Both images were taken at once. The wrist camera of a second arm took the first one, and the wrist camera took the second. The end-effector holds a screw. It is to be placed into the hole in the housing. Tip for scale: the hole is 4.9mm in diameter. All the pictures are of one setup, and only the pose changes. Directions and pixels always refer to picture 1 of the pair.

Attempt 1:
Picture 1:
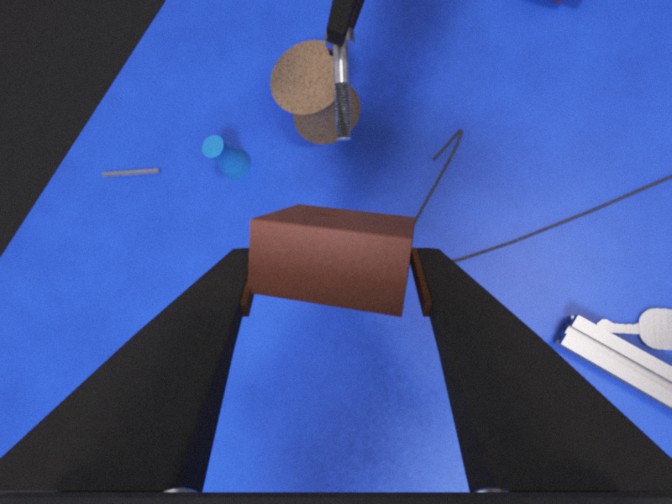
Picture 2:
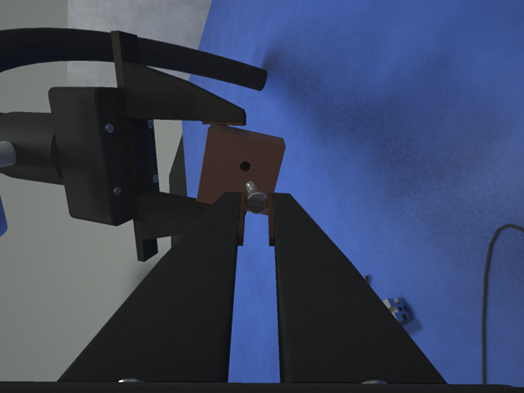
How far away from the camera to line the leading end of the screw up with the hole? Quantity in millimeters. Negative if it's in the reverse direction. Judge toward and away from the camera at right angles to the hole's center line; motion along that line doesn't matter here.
-2.8
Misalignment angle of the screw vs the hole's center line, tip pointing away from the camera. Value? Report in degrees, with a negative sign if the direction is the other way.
-6.4
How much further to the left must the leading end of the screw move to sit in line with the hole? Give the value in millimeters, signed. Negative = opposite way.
2.2
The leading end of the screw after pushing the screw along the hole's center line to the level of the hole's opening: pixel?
(337, 214)
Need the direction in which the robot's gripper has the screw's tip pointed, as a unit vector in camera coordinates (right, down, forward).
[0.04, 0.99, 0.12]

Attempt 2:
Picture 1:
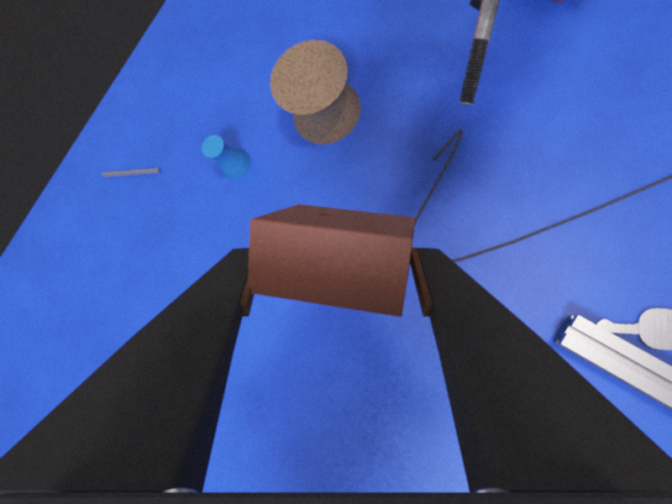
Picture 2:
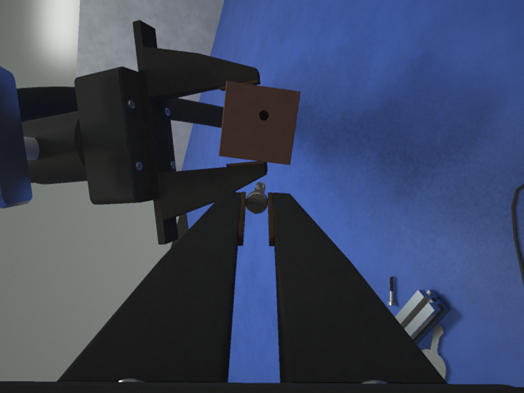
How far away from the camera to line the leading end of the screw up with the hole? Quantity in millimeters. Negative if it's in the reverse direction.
1.0
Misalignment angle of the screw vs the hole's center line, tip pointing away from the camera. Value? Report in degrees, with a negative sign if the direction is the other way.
4.5
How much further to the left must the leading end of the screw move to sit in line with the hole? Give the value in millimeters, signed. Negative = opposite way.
30.9
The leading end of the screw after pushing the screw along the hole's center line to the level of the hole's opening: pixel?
(447, 227)
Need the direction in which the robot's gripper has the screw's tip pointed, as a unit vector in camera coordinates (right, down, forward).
[-0.15, 0.94, 0.31]
